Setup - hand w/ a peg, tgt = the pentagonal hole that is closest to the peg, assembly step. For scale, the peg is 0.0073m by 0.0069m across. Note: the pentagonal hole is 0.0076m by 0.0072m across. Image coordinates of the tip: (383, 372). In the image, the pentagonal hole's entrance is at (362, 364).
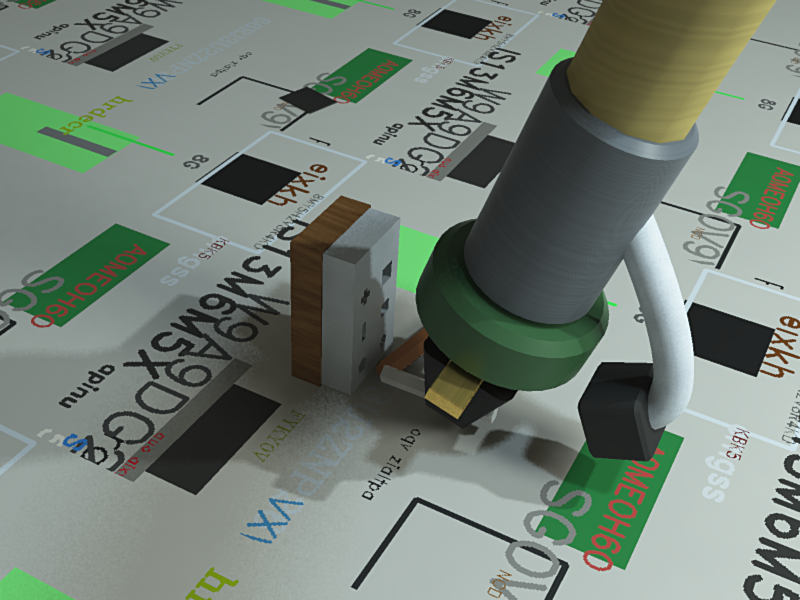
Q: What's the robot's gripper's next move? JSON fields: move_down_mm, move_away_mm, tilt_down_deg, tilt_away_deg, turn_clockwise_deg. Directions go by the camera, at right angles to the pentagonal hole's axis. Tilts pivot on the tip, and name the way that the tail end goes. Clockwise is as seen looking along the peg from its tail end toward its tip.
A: {"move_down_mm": 0.0, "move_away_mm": 0.0, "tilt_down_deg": 0, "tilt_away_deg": 0, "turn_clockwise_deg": 0}

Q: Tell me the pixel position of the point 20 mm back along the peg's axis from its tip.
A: (427, 389)

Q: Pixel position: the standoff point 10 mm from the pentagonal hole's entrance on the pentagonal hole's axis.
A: (384, 372)

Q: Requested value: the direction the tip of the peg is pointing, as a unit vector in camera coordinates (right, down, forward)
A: [-0.89, -0.32, 0.32]

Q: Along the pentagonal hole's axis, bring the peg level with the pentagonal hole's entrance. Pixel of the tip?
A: (362, 364)

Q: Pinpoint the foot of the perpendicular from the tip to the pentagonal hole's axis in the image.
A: (383, 372)

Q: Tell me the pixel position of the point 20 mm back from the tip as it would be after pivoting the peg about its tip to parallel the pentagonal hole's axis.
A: (427, 389)

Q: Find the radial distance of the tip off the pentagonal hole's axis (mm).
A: 0.0
